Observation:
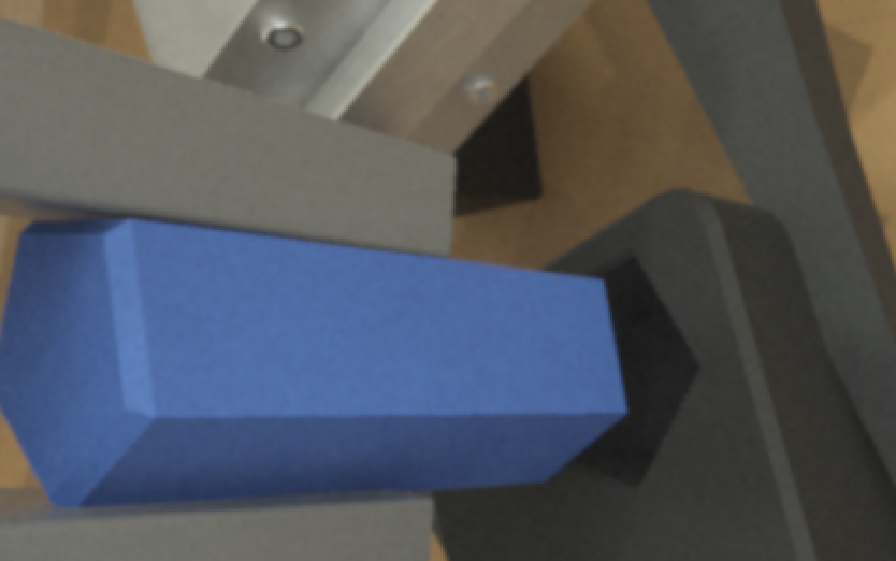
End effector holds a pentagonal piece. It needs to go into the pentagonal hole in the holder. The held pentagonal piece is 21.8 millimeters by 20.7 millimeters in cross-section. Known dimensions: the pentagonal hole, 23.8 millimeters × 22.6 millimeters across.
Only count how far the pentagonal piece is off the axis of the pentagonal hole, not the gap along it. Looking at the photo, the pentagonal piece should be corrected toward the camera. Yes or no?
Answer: Yes

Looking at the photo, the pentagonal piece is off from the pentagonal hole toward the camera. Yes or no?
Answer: No

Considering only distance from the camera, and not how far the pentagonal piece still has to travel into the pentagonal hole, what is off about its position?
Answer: It is too far from the camera

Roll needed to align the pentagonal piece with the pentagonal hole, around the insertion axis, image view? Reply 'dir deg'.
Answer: ccw 25
